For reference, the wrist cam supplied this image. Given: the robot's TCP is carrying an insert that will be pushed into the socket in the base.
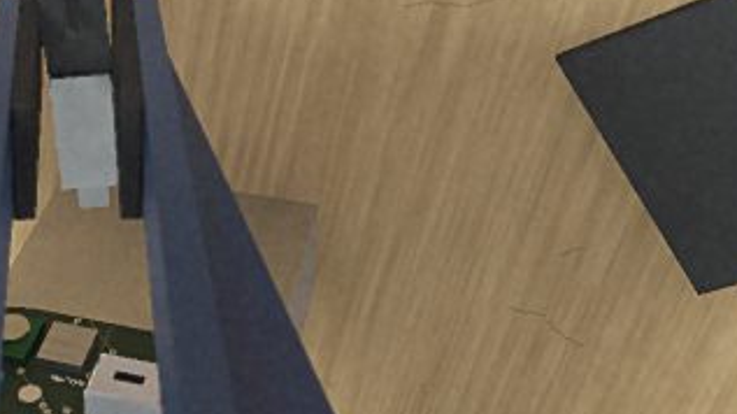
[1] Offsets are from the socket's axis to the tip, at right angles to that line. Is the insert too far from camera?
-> Yes
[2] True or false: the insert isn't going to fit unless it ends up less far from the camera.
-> True
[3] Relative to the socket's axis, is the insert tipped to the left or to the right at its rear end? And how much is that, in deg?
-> 2 deg left
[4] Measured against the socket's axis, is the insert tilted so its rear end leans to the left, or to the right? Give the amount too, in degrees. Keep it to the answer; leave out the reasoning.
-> 2 deg left
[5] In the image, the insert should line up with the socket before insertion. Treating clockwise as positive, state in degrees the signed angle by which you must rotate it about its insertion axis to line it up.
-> +19°
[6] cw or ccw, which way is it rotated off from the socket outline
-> ccw
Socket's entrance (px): (129, 377)
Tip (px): (94, 204)
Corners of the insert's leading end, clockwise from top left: (79, 202), (109, 200), (109, 206), (79, 208)
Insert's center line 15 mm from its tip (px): (83, 105)
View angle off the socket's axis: 45 deg
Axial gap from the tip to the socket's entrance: 28.8 mm
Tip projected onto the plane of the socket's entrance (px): (104, 375)
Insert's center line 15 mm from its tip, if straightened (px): (89, 103)
